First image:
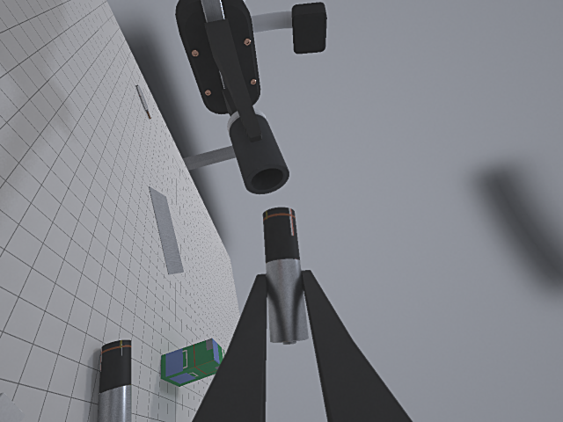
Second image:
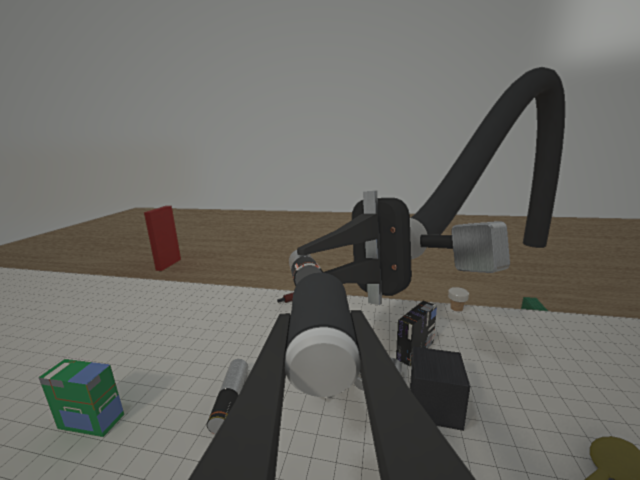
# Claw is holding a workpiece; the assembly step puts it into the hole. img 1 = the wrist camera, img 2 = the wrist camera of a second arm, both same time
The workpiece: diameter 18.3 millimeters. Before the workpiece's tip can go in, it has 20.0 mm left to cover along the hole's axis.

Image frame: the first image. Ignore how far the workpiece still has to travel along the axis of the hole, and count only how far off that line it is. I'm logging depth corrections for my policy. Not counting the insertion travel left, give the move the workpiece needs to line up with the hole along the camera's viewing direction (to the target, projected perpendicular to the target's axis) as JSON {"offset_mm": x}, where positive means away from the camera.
{"offset_mm": -5.5}
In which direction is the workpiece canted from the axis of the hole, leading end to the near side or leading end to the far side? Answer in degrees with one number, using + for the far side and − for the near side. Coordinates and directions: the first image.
-6
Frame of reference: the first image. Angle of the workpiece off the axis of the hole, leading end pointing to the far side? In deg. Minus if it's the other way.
-6
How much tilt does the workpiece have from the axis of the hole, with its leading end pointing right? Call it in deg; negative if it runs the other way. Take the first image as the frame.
14
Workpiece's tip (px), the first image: (278, 213)
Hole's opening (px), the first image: (267, 180)
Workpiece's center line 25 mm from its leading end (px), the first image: (282, 256)
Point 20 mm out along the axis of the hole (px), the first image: (278, 208)
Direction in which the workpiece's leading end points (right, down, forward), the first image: [-0.08, -0.91, 0.41]
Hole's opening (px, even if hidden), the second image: (319, 296)
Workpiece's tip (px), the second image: (309, 279)
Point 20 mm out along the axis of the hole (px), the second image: (318, 278)
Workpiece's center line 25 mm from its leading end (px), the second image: (305, 270)
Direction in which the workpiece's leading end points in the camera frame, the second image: [0.15, 0.07, -0.99]
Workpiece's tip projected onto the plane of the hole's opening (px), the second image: (309, 296)
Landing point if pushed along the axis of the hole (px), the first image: (268, 185)
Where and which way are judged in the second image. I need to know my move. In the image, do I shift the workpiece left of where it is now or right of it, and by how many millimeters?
Right of it, 5.6 mm
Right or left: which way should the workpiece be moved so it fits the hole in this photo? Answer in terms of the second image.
right
